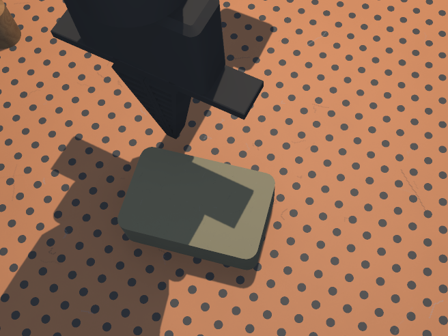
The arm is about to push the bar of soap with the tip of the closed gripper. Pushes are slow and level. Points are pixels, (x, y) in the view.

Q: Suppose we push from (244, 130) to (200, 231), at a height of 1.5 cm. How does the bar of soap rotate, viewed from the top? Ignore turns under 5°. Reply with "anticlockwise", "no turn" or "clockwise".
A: clockwise
